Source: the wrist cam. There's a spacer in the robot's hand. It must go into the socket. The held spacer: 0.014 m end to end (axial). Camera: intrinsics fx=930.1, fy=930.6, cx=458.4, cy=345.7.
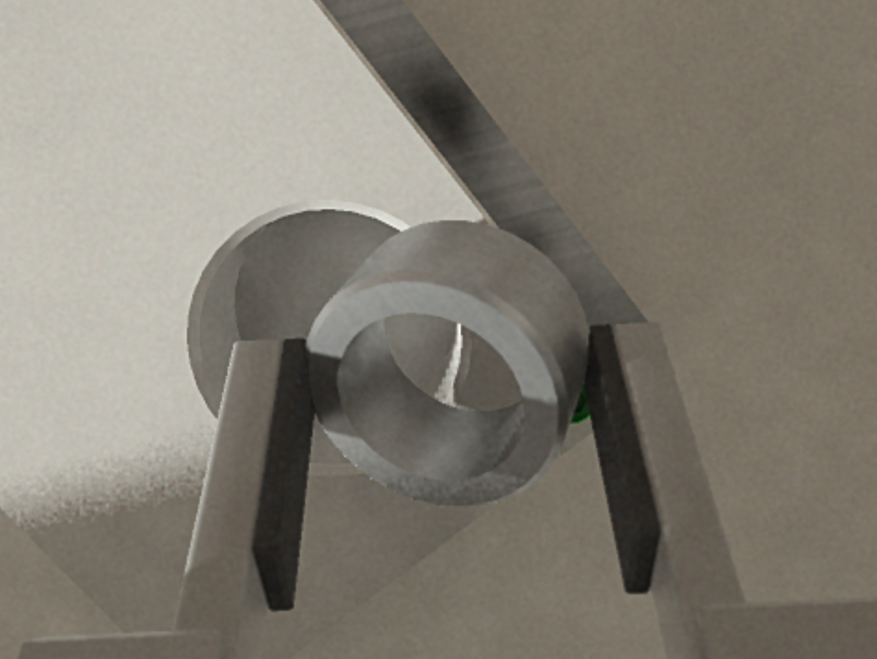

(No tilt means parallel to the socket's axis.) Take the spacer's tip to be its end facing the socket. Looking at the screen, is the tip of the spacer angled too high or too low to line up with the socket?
Too high
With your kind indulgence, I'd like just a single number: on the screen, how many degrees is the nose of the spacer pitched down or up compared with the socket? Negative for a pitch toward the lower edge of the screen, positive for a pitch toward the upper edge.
+16°
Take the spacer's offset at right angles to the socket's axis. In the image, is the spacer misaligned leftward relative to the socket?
No
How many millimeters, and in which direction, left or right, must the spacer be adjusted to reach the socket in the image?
17.1 mm, left
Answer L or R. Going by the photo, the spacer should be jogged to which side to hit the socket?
L
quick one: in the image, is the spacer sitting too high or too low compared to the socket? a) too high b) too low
a
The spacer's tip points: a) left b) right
b
